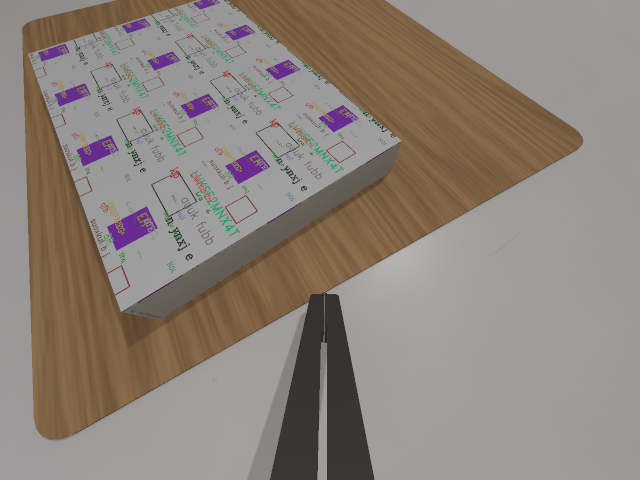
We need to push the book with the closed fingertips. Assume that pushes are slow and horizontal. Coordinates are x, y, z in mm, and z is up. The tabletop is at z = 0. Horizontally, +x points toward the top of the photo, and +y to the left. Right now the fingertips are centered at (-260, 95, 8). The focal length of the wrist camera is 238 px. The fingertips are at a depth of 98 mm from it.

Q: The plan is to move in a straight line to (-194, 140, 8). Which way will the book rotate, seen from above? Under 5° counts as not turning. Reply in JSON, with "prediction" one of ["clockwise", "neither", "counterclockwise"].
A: {"prediction": "neither"}

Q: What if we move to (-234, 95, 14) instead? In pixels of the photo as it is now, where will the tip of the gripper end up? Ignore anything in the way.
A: (324, 237)

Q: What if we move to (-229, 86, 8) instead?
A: (341, 231)
